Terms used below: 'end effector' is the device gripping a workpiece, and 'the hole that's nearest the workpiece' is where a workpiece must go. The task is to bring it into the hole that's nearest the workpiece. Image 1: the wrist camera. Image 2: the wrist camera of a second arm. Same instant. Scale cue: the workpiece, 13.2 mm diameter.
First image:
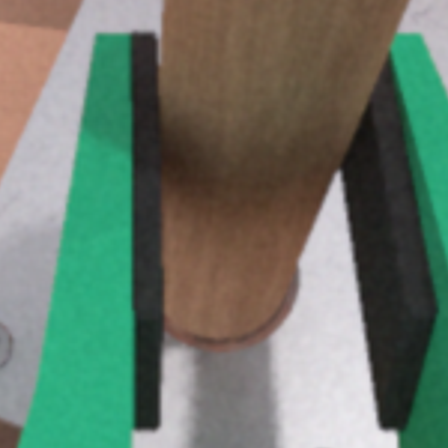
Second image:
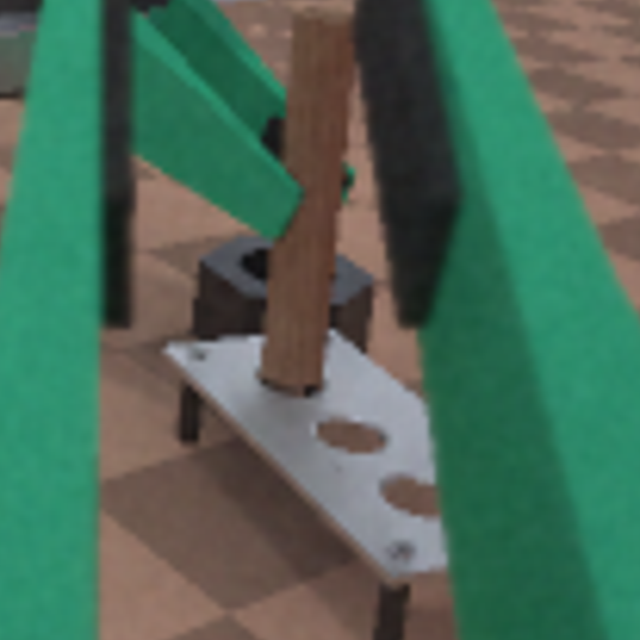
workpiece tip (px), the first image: [218, 268]
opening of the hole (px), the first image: [218, 271]
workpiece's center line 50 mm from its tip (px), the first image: [271, 41]
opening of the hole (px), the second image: [290, 379]
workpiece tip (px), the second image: [291, 372]
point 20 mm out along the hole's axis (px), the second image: [302, 290]
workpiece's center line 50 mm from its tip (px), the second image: [314, 143]
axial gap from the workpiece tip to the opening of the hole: 1.5 mm
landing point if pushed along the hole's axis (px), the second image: [290, 378]
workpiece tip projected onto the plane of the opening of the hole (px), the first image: [217, 272]

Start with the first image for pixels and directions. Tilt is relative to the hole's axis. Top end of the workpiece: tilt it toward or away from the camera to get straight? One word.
away

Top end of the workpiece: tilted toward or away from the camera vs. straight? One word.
toward
